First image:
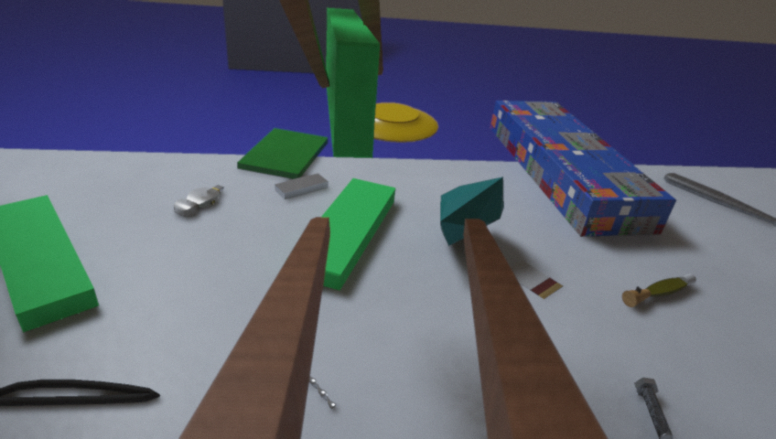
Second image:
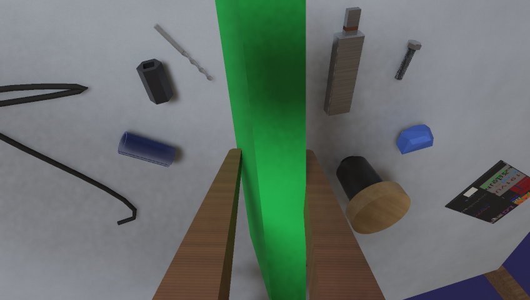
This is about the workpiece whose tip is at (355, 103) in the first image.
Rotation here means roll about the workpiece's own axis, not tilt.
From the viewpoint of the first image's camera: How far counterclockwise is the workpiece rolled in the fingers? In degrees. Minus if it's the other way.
-17
